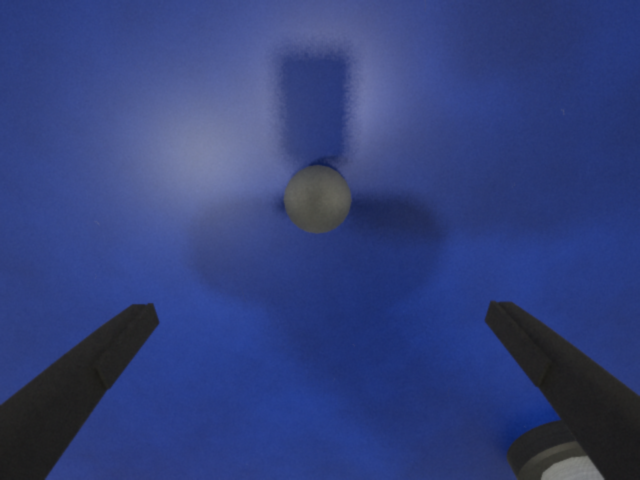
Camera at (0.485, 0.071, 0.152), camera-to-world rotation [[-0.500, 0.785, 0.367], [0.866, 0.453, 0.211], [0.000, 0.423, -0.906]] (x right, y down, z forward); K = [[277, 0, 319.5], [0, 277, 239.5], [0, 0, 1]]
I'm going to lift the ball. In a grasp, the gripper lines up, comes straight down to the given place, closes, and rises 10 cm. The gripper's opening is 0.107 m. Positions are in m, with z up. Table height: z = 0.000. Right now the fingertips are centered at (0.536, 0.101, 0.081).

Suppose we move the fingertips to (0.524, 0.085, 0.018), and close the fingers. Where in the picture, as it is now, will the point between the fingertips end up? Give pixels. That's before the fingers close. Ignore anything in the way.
(306, 200)

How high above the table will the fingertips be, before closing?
0.018 m

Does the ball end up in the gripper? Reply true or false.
true
